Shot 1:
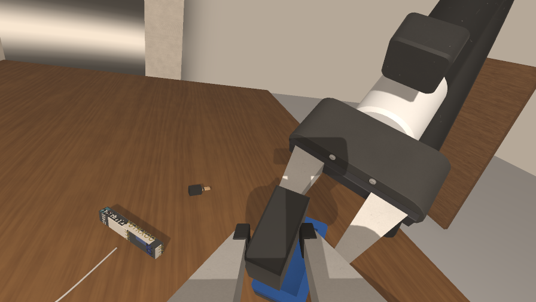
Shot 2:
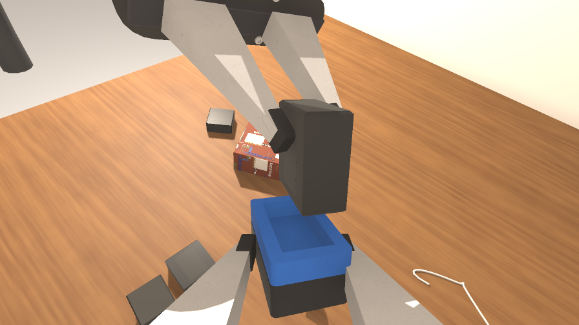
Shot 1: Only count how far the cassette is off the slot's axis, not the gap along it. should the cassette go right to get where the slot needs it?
yes
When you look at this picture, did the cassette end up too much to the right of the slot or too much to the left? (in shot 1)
left
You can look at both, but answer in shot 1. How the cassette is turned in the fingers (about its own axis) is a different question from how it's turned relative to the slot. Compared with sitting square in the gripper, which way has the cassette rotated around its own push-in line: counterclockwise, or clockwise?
It has rotated clockwise, by 24 degrees.
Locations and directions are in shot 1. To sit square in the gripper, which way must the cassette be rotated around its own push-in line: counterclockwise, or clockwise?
It must be rotated counterclockwise, by 24 degrees.
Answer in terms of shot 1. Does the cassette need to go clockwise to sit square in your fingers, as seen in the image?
No
